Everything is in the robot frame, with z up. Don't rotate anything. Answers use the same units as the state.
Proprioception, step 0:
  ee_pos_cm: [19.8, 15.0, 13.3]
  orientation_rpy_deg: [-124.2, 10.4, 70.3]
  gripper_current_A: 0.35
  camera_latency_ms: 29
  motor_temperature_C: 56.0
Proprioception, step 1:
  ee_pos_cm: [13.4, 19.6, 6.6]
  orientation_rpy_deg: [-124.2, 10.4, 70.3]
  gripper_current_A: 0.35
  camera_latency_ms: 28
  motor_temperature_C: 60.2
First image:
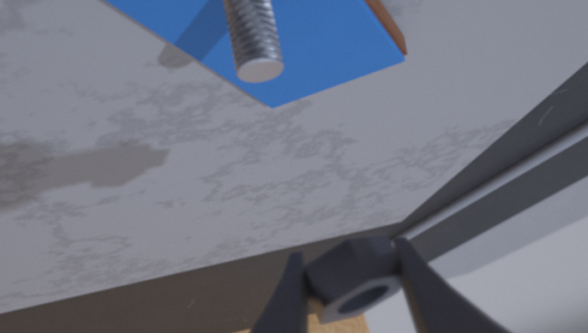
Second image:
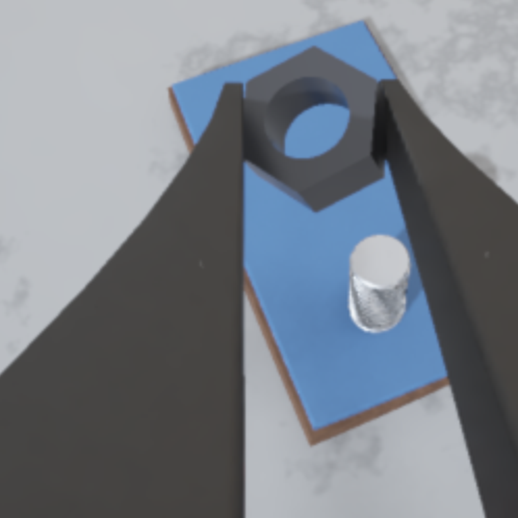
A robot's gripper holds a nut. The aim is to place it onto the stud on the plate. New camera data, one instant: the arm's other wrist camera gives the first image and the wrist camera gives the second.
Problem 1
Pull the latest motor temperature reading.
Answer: 60.2 C
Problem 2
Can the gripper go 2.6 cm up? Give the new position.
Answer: [13.4, 19.6, 9.2]
